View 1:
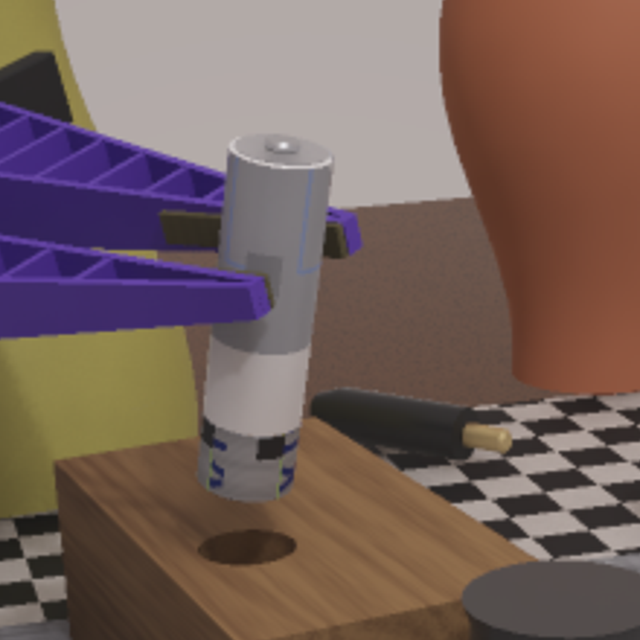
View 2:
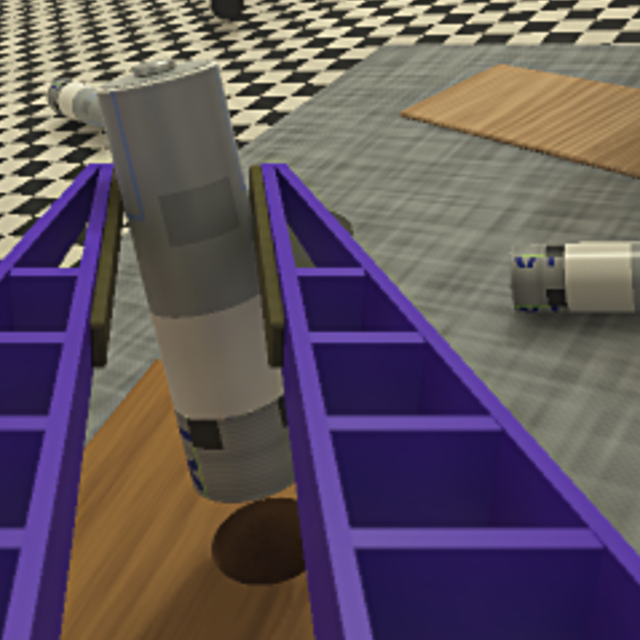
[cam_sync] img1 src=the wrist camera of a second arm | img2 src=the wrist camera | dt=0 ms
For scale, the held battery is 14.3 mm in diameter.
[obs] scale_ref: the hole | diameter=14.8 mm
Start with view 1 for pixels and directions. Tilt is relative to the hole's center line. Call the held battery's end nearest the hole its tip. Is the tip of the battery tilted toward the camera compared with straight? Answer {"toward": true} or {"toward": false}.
{"toward": false}

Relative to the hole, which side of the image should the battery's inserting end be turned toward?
Right

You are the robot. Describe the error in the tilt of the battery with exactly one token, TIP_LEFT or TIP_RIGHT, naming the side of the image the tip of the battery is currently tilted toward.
TIP_LEFT
